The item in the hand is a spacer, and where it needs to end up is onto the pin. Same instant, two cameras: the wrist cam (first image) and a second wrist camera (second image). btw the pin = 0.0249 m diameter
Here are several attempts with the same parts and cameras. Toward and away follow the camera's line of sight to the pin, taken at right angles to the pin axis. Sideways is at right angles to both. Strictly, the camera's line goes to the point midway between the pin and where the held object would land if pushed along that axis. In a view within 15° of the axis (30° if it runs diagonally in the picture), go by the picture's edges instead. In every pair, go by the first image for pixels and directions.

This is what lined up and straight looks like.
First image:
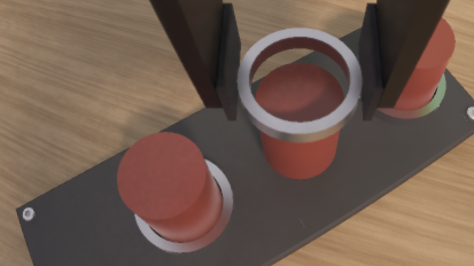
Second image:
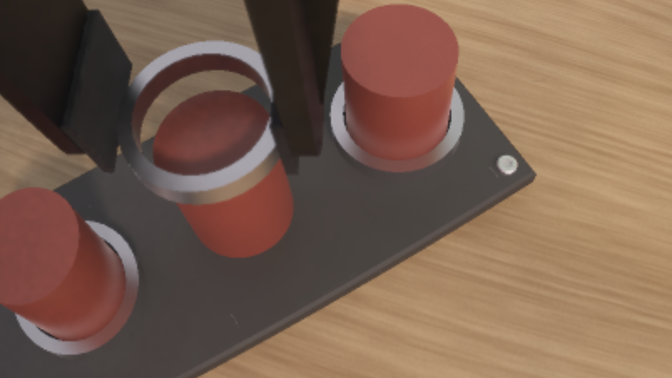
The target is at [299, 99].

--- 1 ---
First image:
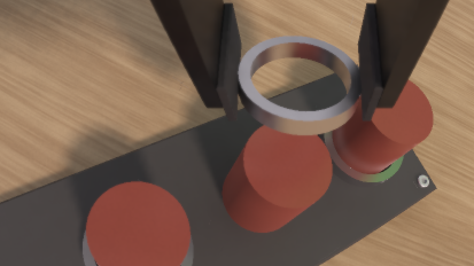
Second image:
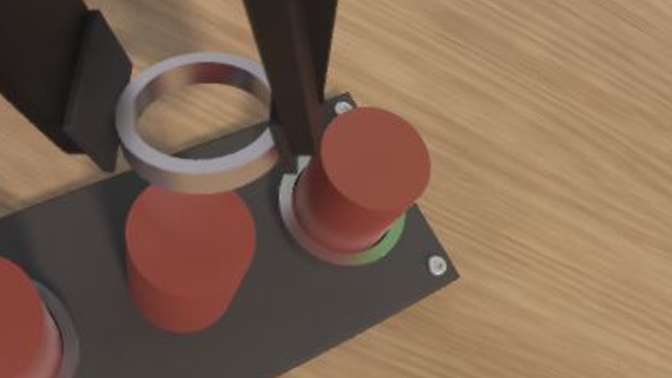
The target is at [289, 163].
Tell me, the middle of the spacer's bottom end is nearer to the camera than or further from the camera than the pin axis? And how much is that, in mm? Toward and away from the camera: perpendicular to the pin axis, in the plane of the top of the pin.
Further, 14.5 mm
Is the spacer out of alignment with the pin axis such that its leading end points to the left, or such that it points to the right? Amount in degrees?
Right, 18°

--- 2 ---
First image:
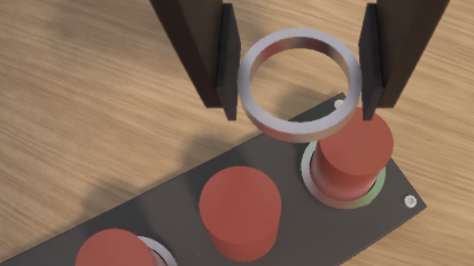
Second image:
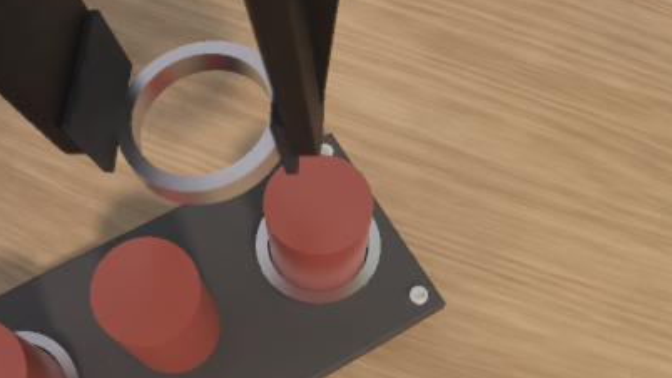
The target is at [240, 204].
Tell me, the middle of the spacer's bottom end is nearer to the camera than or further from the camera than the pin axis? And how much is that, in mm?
Further, 24.1 mm
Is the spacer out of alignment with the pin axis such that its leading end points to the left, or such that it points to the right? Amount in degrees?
Right, 5°

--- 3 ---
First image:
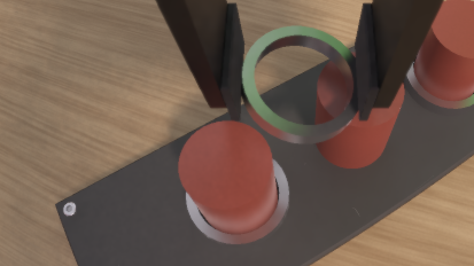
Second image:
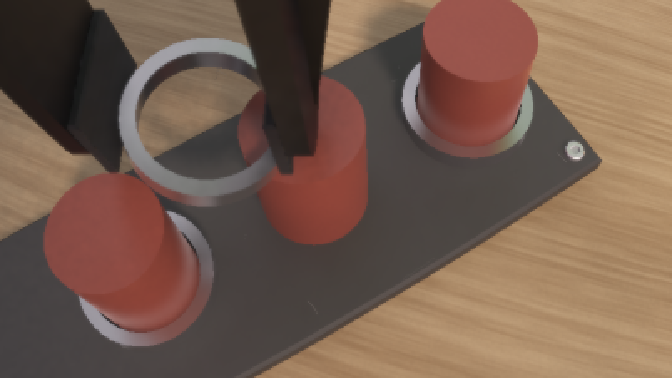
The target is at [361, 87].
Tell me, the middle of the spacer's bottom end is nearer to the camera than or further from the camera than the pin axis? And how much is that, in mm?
Nearer, 5.3 mm
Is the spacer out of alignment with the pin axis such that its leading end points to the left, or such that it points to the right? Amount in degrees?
Left, 13°

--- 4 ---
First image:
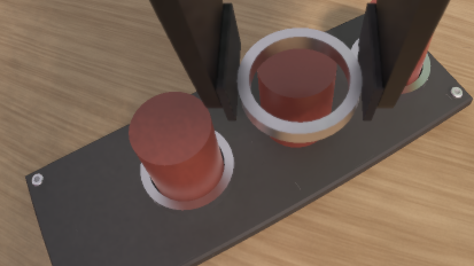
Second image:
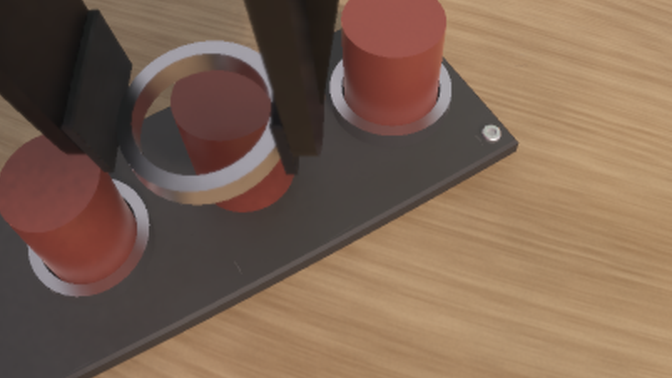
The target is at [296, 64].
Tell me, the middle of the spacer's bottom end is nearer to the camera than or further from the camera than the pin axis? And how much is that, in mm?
Nearer, 17.4 mm
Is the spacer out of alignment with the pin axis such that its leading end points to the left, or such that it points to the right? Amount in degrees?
Right, 1°
